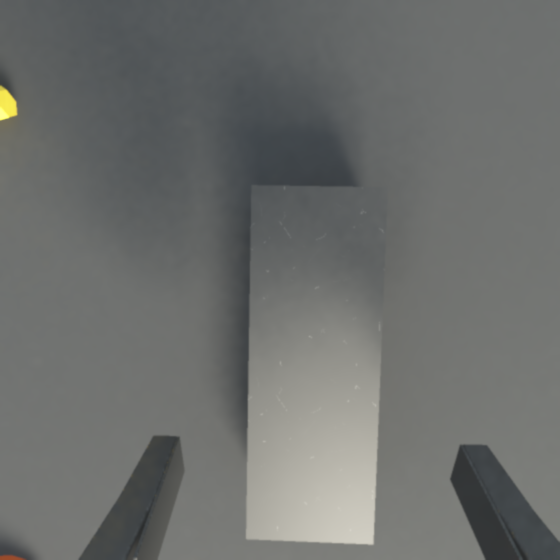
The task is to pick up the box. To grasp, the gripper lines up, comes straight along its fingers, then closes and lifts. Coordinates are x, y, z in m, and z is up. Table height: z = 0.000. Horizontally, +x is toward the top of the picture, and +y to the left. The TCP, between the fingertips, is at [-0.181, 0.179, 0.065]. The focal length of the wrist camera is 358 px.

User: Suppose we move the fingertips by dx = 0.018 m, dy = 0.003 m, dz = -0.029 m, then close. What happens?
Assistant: It's held firmly, and lifts cleanly.
